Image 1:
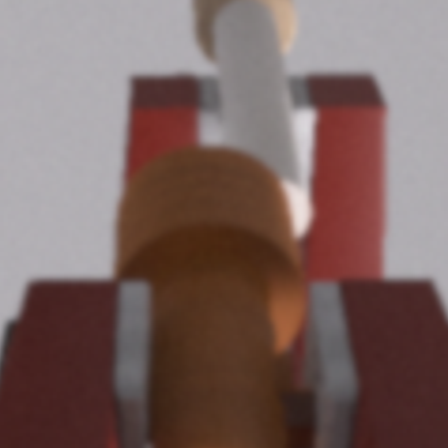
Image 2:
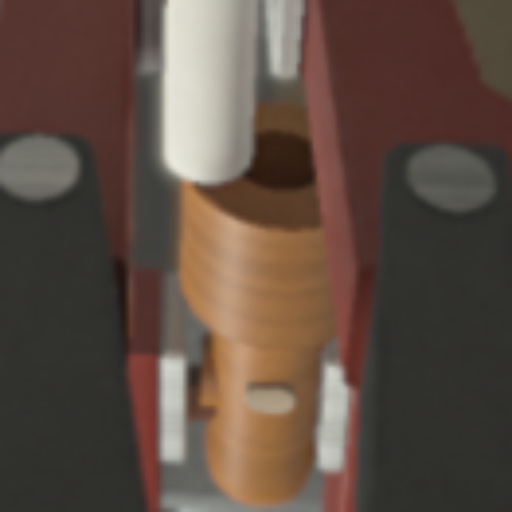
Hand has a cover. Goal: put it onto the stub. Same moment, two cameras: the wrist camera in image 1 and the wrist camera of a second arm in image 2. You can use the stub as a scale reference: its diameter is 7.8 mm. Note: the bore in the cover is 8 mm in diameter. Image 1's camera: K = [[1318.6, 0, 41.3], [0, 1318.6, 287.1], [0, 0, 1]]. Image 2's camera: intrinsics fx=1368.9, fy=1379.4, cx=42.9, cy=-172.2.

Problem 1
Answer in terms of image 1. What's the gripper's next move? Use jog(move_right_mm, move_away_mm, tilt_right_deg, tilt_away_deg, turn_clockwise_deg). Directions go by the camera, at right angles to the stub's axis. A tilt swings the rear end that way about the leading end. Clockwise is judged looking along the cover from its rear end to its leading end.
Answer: jog(6.3, 0.3, 0, 0, 0)

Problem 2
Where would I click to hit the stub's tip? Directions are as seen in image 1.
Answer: x=269, y=214

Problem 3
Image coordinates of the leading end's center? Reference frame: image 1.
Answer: x=203, y=219

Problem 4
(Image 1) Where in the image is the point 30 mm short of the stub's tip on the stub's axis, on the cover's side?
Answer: x=296, y=417

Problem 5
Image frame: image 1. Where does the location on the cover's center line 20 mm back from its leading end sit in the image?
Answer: x=211, y=346

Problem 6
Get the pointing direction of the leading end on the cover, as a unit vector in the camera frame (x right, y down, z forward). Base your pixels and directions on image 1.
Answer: [0.07, -0.57, 0.82]

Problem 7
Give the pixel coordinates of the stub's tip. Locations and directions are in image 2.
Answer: x=207, y=152

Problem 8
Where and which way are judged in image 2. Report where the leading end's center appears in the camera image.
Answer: x=279, y=160

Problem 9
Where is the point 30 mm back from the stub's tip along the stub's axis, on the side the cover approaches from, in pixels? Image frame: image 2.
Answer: x=199, y=391

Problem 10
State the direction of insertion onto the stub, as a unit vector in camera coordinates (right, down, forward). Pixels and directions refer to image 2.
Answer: [-0.03, -0.89, -0.46]

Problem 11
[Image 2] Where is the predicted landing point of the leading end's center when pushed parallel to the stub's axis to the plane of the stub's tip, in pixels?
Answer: x=279, y=158

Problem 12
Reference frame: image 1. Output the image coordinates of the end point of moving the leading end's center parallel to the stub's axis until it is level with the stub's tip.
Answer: x=203, y=218

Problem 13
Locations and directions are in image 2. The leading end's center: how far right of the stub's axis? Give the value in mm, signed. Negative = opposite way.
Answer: 6.3
